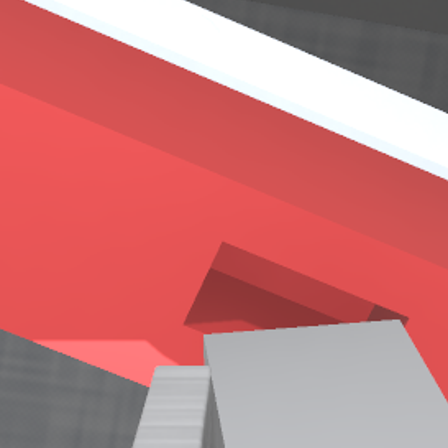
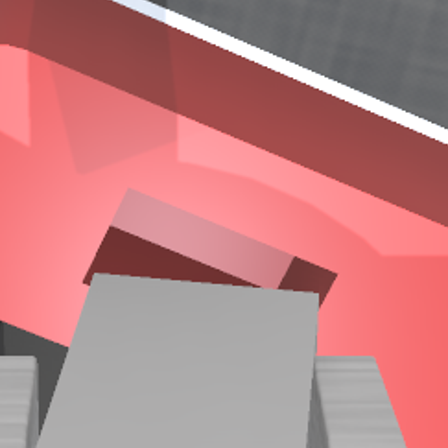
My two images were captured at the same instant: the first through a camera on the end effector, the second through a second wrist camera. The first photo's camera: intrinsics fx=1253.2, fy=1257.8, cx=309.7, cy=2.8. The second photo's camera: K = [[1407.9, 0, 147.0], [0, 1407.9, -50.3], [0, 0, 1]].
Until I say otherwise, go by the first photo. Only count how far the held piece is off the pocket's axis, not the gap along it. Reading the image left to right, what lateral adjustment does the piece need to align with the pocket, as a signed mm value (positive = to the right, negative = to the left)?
-1 mm
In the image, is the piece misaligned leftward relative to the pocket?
No
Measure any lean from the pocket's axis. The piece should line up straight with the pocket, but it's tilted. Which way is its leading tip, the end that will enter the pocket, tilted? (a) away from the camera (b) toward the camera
a
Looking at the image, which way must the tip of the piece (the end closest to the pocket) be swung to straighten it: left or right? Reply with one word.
right
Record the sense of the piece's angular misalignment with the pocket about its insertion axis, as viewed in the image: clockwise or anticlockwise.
anticlockwise
